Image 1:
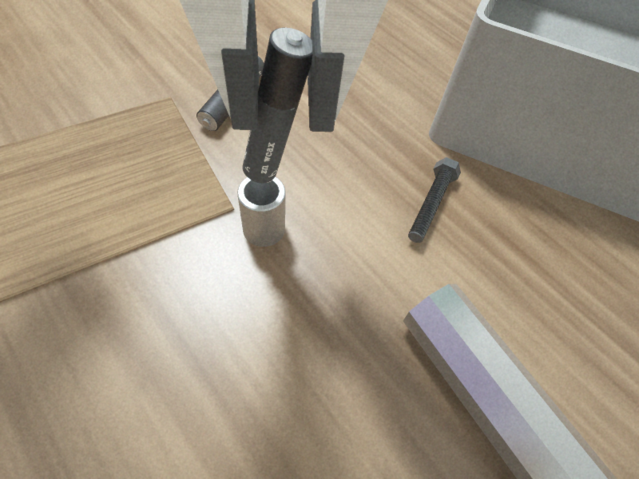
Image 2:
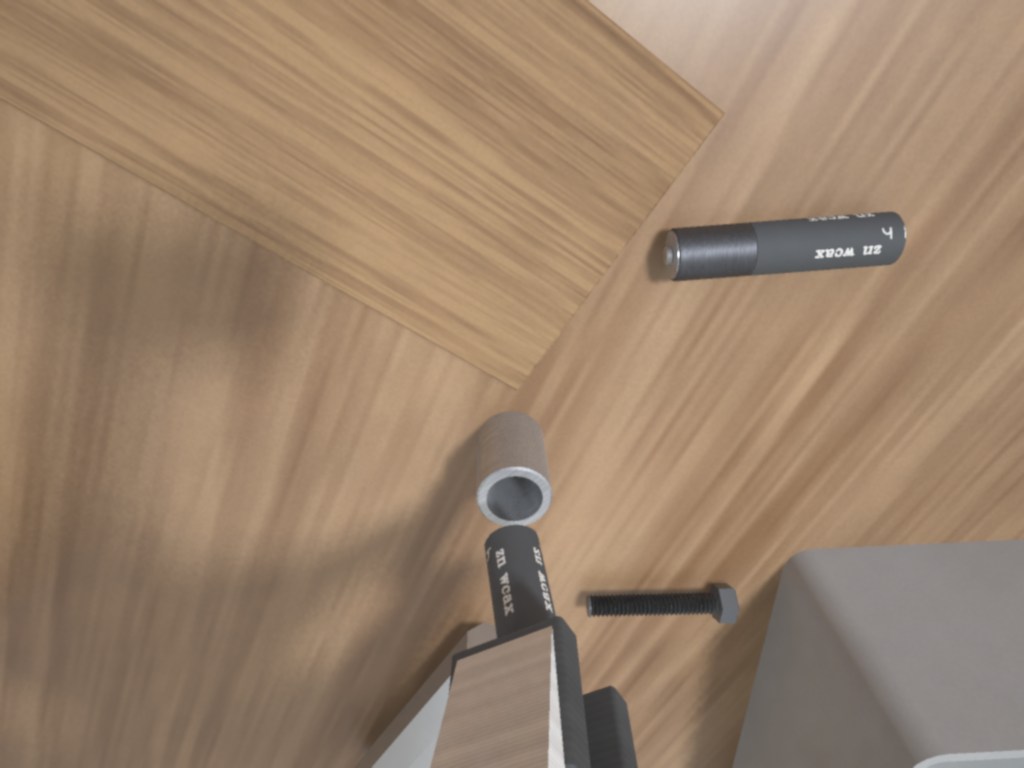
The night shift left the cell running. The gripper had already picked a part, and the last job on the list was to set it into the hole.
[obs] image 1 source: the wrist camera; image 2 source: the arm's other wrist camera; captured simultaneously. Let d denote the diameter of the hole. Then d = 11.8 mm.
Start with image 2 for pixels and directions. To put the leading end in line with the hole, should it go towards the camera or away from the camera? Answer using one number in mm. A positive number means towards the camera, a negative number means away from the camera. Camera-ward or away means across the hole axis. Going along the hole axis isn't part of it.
1

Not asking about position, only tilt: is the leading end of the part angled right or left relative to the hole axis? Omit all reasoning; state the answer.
Left

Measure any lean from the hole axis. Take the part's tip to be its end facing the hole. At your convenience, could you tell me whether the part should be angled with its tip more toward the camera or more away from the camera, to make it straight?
Away

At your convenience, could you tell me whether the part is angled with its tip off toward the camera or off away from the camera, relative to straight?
Toward
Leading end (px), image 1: [259, 170]
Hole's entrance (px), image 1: [261, 191]
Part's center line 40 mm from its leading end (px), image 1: [289, 56]
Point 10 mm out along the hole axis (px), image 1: [260, 170]
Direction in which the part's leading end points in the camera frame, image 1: [-0.28, 0.52, 0.81]
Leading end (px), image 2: [511, 540]
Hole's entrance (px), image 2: [514, 499]
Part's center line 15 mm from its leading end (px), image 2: [524, 611]
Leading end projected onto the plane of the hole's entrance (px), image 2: [508, 501]
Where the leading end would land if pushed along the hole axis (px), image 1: [261, 194]

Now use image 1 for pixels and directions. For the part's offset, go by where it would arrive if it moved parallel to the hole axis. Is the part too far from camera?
No
